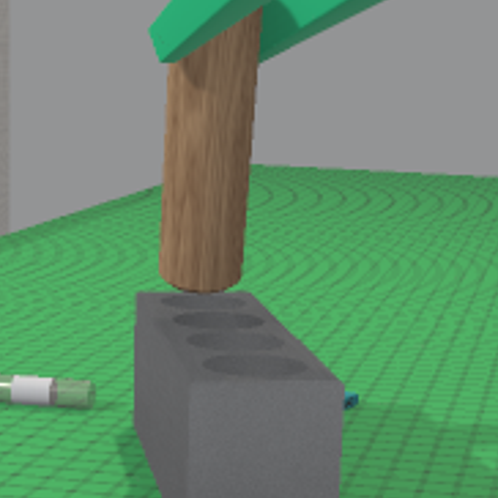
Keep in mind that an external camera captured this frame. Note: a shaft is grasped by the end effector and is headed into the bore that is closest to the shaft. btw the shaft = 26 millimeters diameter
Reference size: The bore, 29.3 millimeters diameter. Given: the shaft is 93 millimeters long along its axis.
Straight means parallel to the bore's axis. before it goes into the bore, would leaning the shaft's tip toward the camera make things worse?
no

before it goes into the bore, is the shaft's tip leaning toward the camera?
no

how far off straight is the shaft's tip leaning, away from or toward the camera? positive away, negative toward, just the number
+17.0°

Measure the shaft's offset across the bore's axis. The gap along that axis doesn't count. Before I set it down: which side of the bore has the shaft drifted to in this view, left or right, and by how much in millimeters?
Left, 6 millimeters

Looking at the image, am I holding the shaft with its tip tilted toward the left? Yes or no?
Yes
